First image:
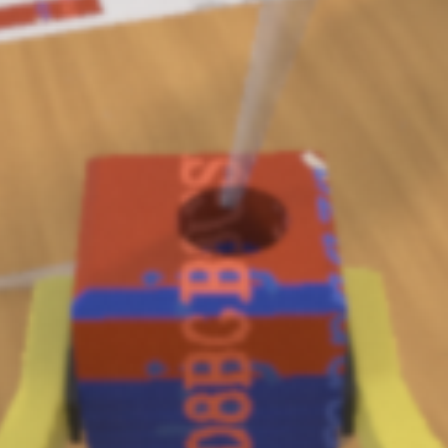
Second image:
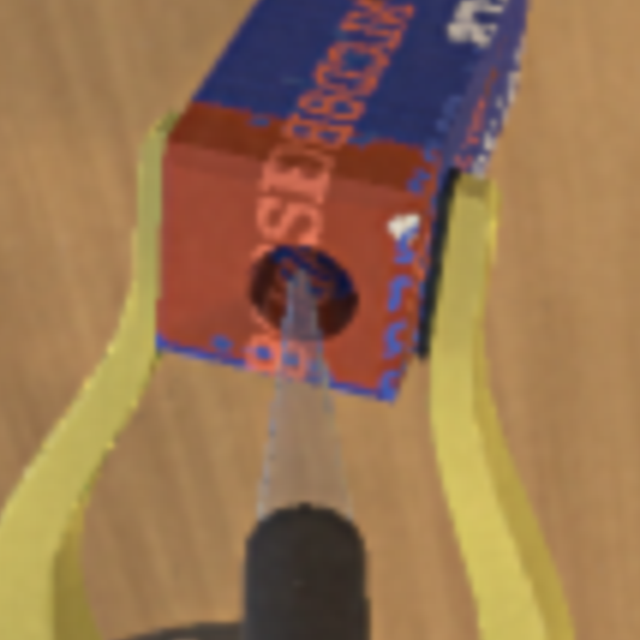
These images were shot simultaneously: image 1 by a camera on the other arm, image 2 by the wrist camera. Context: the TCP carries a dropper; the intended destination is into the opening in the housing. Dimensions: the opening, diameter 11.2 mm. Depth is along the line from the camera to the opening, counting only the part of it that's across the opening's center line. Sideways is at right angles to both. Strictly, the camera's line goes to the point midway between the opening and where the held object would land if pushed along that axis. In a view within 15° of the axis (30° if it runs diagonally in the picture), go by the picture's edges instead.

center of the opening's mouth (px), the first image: (232, 219)
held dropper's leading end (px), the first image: (229, 202)
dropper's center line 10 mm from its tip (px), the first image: (255, 114)
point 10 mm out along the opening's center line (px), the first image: (231, 136)
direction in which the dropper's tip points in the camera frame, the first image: [-0.25, 0.90, 0.36]
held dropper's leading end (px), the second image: (300, 276)
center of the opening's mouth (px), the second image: (302, 293)
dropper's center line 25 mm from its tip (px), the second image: (302, 408)
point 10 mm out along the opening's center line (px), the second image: (273, 352)
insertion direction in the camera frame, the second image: [0.25, -0.58, 0.77]
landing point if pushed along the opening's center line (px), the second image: (301, 273)
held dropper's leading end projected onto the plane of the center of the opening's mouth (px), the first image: (229, 205)

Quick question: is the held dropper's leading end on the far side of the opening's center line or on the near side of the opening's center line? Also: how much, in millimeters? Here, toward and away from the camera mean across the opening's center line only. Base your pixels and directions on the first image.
2.2 mm to the far side

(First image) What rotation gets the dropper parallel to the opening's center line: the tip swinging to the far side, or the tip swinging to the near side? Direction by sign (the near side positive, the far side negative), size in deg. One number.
-9.4

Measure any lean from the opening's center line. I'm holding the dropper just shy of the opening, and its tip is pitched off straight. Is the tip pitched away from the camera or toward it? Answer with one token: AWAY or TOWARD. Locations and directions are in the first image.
TOWARD

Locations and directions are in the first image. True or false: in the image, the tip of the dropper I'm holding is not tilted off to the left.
False

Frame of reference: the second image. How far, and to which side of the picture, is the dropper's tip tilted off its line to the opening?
11.9° to the left

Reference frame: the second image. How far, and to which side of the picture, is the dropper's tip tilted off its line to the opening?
11.9° to the left
